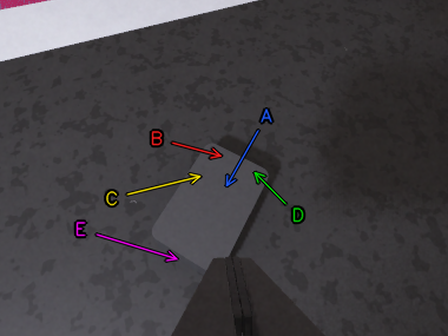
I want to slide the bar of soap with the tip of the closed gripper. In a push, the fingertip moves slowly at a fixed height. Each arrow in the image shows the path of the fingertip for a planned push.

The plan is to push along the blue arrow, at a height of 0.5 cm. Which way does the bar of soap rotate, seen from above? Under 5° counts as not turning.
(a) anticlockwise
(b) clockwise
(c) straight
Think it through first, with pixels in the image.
The push goes from [258, 130] to [226, 185].
In the image, it goes mostly down.
The center of mass is at [212, 207].
The push's line passes through the center of mass.
Pushing down, through the center of mass, slides it with almost no turn.
Answer: c
